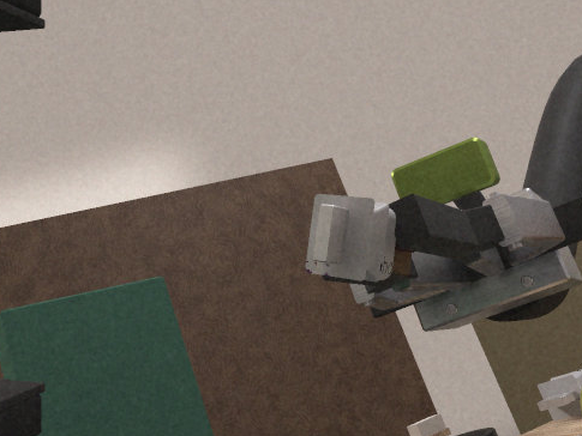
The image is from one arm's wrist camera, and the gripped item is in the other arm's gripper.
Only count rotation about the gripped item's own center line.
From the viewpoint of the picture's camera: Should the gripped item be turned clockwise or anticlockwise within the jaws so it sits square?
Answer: Anticlockwise
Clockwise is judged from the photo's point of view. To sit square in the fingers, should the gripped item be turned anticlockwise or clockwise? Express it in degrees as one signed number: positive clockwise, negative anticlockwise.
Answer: -28.9
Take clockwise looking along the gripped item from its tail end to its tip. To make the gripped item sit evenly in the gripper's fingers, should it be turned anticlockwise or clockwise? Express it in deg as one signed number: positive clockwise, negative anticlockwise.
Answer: 28.9
